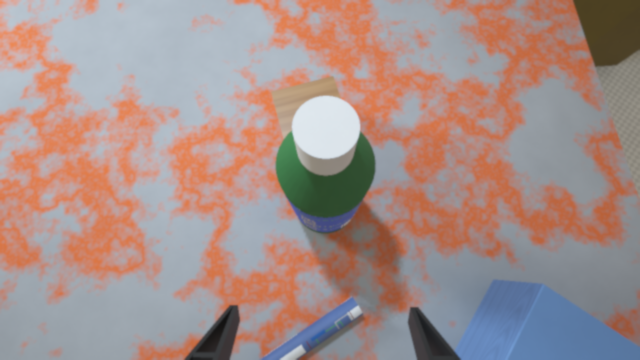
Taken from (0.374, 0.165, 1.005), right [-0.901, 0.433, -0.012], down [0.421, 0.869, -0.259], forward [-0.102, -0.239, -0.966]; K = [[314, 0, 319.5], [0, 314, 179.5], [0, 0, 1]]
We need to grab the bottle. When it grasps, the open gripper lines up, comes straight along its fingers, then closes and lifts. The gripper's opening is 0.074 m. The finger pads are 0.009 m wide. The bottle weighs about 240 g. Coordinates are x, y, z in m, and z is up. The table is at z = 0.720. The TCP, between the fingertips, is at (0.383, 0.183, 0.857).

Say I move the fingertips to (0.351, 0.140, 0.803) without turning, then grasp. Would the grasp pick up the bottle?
No

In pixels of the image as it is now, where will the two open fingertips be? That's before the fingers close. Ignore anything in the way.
(282, 211) and (397, 212)

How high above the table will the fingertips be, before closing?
0.083 m
